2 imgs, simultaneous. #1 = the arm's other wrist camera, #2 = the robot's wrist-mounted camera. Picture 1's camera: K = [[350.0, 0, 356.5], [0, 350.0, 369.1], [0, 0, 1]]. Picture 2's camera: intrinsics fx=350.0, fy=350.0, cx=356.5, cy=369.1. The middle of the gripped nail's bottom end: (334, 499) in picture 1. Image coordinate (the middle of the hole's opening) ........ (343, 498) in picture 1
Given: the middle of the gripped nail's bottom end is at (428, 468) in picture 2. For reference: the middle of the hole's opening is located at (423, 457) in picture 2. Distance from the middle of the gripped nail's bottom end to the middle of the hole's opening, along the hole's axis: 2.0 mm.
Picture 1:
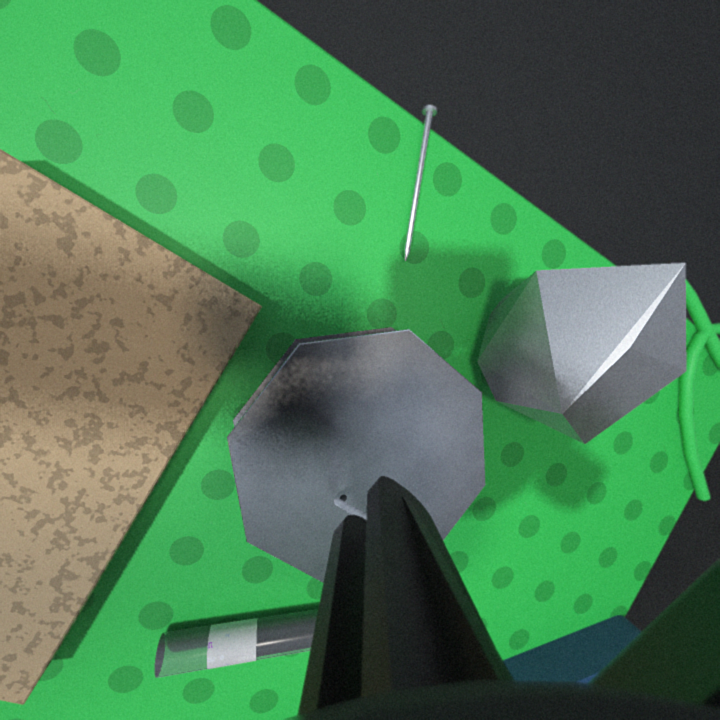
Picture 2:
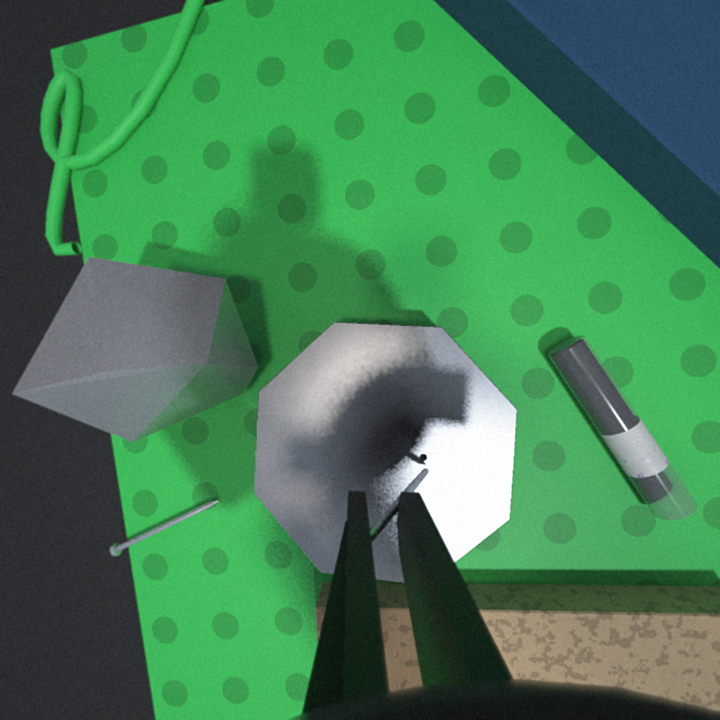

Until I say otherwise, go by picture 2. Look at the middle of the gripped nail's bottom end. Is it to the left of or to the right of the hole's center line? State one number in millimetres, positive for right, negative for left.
0.5
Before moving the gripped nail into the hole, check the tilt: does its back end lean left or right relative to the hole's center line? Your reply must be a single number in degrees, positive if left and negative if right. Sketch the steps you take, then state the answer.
Tip at (428, 468)
50 mm back along its center line: (380, 524)
If it were straight, that would be at (445, 526)
The difference has a component of 63.2 px left
At about 3.71 px/mm, that's 63.2 / 3.71 = 17.0 mm
Its back end leans asin(17.0 / 50) = 20° that way, so its tip points right
=> 20
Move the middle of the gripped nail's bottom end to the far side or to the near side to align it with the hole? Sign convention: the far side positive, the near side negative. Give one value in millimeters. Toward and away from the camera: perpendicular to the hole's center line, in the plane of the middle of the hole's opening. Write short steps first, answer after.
Picture 2: tip at (428, 468), hole at (423, 457)
Picture 1: tip at (334, 499), hole at (343, 498)
Let g be the gap along the axis, d the offset away from picture 2's camera, and s the offset to the right in picture 2
s ≈ 0.5 mm
In picture 2 it looks 4.6 mm out along the axis: 0.27 g + 0.96 d - 0.01 s = 4.6
In picture 1 it looks -0.7 mm out along the axis: 0.52 g - 0.52 d + 0.68 s = -0.7
Solving: g = 2.2 mm, d = 4.2 mm
=> -4.2
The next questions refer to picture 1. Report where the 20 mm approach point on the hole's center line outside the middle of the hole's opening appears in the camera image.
(353, 526)
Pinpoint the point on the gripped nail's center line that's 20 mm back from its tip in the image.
(352, 510)
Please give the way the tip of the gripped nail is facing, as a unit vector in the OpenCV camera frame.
[-0.38, 0.16, 0.91]
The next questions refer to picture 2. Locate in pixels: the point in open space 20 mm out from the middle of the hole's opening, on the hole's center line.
(428, 472)
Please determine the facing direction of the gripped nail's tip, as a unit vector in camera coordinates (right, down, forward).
[0.45, -0.06, 0.89]
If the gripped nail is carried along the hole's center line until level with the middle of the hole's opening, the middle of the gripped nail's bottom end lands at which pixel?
(427, 466)
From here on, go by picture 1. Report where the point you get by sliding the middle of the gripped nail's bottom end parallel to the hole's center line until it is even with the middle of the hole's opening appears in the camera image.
(333, 497)
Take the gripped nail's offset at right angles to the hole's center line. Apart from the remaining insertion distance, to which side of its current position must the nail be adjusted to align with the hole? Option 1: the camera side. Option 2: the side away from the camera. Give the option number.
2
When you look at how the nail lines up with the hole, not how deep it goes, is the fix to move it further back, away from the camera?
Yes
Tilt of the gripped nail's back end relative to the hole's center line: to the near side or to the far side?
Near side
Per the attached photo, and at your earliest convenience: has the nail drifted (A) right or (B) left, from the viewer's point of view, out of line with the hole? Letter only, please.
B
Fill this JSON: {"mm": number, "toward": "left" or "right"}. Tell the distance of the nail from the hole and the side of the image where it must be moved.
{"mm": 3.7, "toward": "right"}
